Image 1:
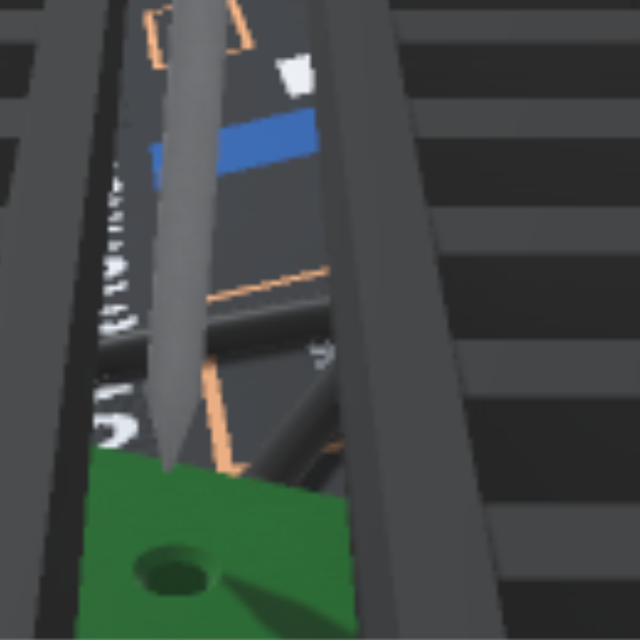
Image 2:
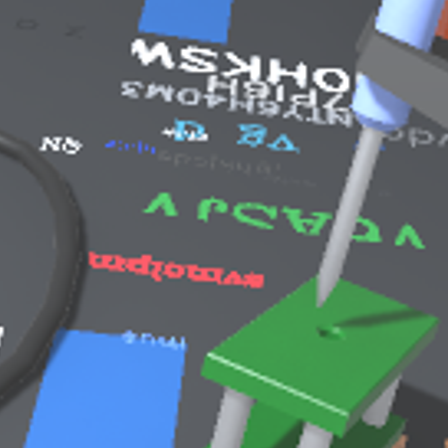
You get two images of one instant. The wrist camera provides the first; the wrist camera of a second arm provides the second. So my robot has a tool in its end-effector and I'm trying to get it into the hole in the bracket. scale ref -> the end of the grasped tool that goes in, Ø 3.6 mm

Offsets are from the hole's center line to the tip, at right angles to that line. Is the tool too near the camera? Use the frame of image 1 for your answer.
No

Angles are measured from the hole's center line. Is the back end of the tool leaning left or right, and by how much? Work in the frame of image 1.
Right, 4°

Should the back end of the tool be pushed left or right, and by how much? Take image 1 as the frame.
Left, 4°
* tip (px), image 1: [167, 471]
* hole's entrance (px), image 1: [176, 569]
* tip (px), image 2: [319, 306]
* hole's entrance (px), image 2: [331, 332]
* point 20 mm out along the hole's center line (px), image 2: [359, 233]
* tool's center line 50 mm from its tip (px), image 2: [403, 35]
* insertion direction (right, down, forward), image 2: [-0.26, 0.87, 0.42]
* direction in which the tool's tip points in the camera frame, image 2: [-0.29, 0.89, 0.36]
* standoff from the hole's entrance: 0.48 cm
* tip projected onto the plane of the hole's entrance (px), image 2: [312, 329]
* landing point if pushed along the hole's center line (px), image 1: [167, 540]

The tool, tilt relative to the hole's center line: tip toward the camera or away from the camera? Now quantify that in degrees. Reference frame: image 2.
toward, 4°
